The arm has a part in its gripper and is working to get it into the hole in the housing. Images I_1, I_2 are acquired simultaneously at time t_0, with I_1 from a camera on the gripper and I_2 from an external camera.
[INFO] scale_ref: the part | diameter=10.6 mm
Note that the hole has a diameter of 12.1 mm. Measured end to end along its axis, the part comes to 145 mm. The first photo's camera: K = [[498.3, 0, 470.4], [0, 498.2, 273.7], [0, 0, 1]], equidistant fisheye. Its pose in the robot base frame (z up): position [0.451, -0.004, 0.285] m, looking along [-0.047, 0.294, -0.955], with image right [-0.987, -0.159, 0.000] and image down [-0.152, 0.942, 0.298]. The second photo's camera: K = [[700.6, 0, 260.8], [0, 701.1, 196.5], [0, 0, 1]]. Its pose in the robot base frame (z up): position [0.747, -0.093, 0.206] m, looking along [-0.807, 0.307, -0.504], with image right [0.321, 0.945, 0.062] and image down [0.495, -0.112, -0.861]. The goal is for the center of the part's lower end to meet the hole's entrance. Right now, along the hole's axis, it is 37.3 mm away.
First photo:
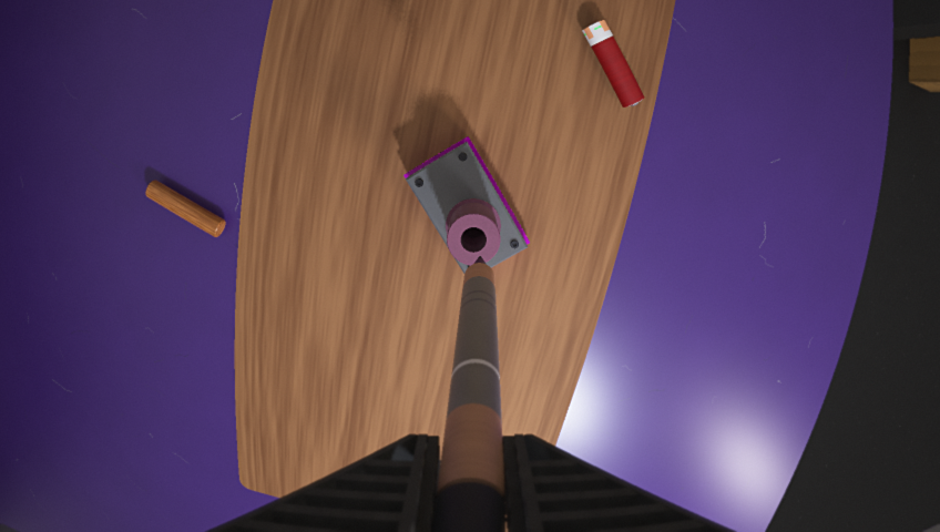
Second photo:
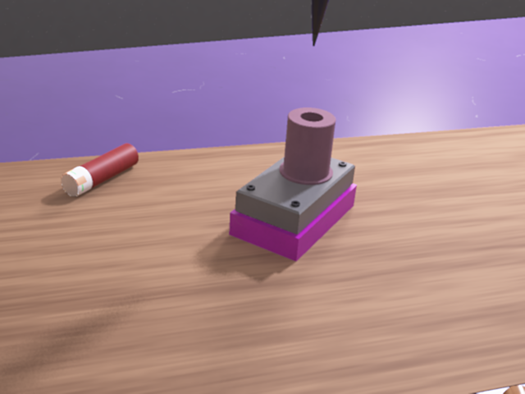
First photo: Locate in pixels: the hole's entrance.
(473, 239)
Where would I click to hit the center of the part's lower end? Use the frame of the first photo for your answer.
(480, 257)
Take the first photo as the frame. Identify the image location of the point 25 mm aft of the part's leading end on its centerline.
(479, 278)
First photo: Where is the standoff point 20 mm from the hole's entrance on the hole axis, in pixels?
(473, 250)
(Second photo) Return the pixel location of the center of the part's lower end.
(313, 45)
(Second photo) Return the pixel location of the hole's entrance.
(311, 116)
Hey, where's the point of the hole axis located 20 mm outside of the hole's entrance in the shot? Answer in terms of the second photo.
(315, 80)
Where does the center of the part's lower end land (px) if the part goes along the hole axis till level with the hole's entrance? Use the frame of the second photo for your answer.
(306, 115)
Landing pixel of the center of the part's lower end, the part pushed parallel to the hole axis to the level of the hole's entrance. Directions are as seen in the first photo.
(478, 236)
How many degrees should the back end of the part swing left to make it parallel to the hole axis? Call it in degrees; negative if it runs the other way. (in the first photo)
-2
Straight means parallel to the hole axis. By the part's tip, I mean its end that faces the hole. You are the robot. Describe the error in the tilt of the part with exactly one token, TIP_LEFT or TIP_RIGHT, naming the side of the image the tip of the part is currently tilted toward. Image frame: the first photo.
TIP_RIGHT
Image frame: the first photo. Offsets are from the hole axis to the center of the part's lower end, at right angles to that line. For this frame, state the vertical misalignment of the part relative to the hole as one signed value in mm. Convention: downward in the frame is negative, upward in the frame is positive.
+1.8 mm
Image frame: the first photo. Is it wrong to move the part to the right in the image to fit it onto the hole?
Yes
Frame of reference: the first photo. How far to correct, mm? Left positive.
2.4 mm
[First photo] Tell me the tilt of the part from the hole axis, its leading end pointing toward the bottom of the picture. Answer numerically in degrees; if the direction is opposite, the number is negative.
-1
